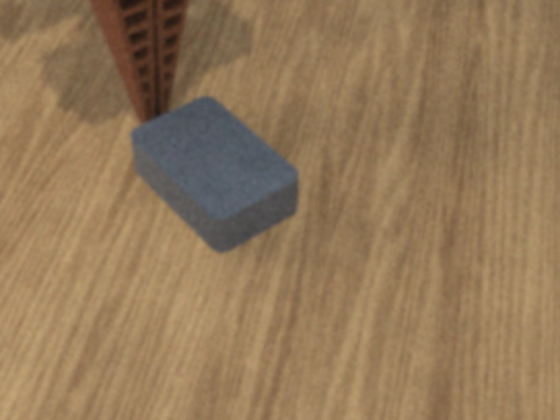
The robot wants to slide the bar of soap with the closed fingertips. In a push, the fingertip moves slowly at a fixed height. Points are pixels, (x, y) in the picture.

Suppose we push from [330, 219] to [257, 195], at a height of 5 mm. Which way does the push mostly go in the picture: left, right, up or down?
left

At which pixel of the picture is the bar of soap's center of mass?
[213, 170]

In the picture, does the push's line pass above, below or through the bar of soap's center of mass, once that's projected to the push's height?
Through it

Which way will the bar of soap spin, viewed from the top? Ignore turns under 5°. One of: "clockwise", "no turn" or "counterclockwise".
no turn
